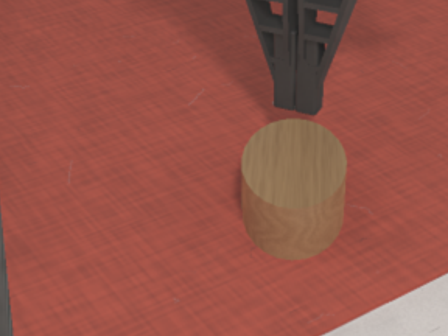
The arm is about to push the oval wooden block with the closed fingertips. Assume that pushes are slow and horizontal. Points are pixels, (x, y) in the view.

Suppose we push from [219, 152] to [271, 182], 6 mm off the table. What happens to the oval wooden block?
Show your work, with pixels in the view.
In the view, it goes mostly right.
The center of mass is at [293, 185]. Projected to the push's height, it's at [293, 194].
The push's line passes through the center of mass.
Pushing right, through the center of mass, slides it with almost no turn.
Answer: It slides along with almost no turn.
